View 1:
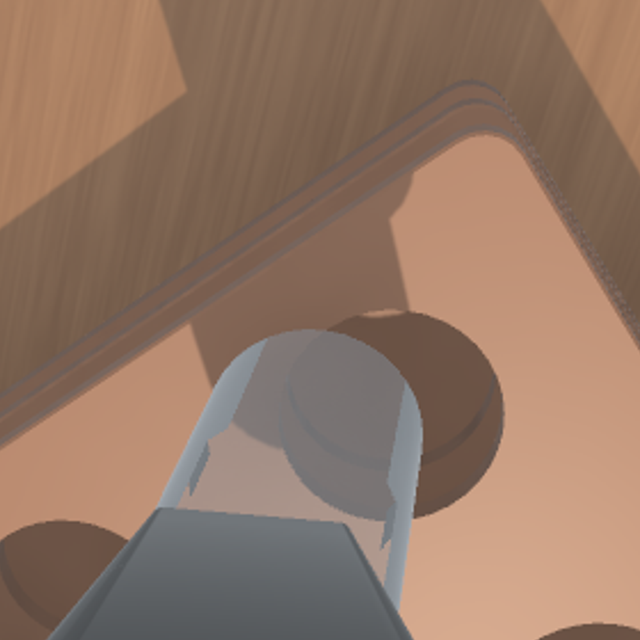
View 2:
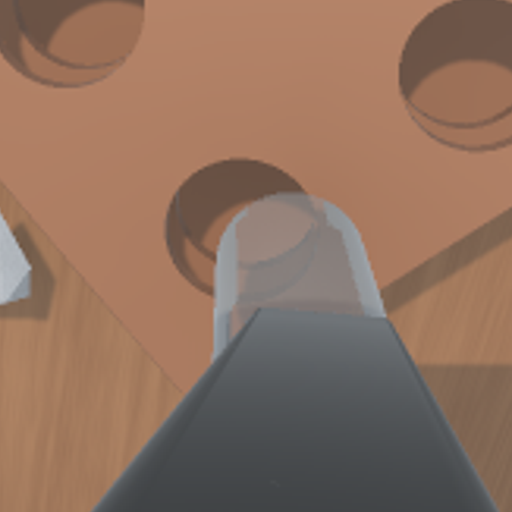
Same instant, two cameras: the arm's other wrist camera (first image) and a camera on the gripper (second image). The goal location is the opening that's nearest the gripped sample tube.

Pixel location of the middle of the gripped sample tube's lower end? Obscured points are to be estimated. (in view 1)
(314, 431)

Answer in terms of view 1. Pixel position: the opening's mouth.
(390, 419)

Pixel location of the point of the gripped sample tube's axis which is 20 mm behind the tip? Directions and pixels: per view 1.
(291, 506)

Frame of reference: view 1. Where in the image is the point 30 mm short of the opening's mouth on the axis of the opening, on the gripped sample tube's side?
(391, 530)

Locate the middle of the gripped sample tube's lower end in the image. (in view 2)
(290, 261)

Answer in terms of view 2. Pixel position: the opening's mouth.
(241, 232)

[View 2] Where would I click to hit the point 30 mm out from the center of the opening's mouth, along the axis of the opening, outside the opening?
(227, 304)

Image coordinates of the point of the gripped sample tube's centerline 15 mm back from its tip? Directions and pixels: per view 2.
(295, 297)

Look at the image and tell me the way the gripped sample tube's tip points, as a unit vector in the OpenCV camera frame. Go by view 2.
[-0.08, -0.47, 0.88]

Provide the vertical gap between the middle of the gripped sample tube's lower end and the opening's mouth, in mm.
8.8 mm

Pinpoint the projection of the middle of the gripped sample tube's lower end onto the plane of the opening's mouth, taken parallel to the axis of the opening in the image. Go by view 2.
(291, 242)

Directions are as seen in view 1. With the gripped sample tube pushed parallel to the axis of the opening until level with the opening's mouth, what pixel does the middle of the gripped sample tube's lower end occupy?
(317, 402)

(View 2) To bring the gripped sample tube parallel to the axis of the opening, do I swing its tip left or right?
Right

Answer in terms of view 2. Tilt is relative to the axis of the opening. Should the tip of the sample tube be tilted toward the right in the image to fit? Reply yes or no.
yes

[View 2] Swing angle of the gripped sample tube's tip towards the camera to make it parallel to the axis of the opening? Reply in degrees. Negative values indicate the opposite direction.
1.0

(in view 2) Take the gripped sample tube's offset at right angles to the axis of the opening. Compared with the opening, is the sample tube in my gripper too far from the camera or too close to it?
It's too far from the camera.

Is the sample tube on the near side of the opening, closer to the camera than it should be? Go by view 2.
No

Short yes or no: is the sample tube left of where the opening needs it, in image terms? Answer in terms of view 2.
No

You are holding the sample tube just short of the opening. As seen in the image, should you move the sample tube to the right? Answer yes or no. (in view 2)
No

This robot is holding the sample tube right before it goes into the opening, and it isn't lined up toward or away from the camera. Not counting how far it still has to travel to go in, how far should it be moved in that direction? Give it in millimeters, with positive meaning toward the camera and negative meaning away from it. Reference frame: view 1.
-1.7 mm
